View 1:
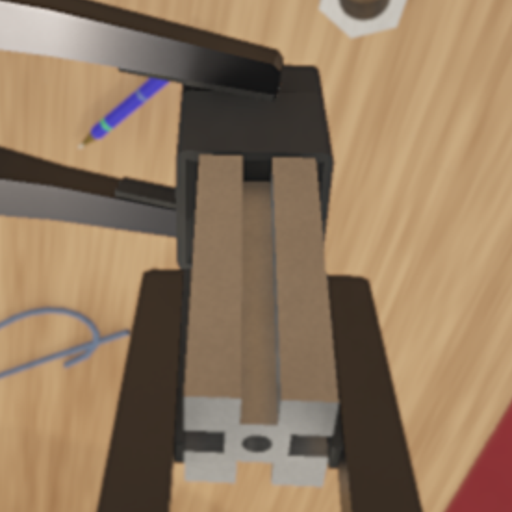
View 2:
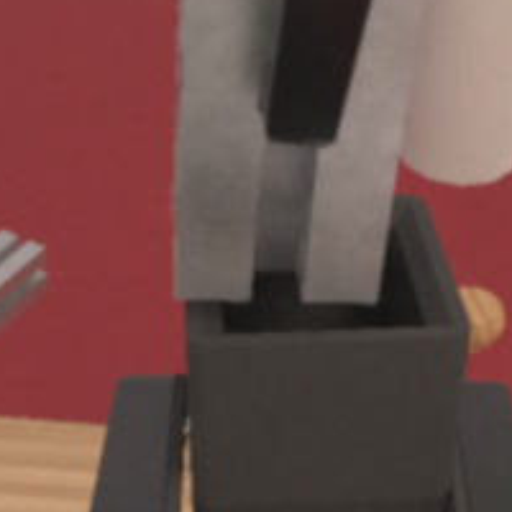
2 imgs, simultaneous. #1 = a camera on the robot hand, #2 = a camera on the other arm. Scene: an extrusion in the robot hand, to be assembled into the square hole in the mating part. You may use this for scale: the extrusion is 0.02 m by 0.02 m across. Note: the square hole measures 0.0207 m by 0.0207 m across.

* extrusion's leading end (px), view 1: (254, 200)
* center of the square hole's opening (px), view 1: (251, 215)
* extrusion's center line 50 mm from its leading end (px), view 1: (256, 435)
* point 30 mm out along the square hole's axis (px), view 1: (255, 330)
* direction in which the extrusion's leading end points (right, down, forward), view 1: [0.05, -0.67, 0.74]
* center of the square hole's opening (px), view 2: (315, 263)
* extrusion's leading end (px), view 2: (268, 246)
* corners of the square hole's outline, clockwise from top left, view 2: (214, 217), (396, 211), (430, 315), (223, 323)
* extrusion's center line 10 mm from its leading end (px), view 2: (276, 162)
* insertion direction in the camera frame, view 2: [0.01, 0.82, 0.57]
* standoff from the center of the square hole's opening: 2.1 mm
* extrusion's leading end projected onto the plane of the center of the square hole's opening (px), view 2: (268, 263)
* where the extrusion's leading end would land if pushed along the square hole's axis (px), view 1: (254, 193)
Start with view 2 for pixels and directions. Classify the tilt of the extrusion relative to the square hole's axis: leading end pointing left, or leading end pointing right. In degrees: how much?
left, 4°
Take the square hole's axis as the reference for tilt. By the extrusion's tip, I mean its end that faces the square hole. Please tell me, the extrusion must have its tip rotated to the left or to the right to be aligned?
To the right.
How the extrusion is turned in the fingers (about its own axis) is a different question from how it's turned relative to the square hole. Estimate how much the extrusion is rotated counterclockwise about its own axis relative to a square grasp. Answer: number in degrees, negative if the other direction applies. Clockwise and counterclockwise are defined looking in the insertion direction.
0
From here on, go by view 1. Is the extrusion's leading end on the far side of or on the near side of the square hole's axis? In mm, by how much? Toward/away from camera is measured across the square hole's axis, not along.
near side, 5.0 mm
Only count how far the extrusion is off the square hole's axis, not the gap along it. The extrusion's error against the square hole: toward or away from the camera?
Toward
